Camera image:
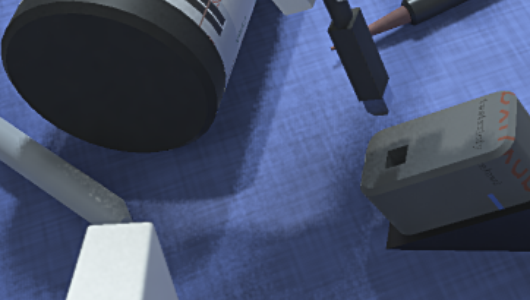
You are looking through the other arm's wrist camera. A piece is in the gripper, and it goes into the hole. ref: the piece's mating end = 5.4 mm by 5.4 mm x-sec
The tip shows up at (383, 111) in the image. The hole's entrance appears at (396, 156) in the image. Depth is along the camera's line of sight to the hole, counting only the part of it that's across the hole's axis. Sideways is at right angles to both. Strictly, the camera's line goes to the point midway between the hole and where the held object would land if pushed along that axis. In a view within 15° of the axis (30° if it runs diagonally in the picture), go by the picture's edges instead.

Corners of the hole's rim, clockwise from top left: (387, 151), (408, 144), (405, 162), (384, 169)
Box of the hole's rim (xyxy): [384, 144, 408, 169]
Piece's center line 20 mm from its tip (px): (354, 44)
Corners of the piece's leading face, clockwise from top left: (378, 107), (391, 106), (388, 114), (375, 116)
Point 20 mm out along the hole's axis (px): (350, 104)
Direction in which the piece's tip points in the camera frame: [0.24, 0.71, 0.66]
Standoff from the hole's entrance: 0.0106 m
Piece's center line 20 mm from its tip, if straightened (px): (335, 55)
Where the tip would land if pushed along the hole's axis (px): (406, 138)

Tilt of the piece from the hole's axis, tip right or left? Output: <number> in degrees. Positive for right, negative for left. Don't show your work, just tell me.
-14

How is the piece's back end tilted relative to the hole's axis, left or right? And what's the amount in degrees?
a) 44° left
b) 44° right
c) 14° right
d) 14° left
c

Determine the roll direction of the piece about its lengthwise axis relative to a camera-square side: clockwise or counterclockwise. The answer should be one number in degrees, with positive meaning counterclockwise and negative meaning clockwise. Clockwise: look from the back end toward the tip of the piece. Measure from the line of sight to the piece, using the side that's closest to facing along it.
-28

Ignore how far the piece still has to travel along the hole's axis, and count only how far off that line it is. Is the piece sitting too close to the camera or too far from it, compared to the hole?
Too far

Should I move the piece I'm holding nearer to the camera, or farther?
I should move it nearer.
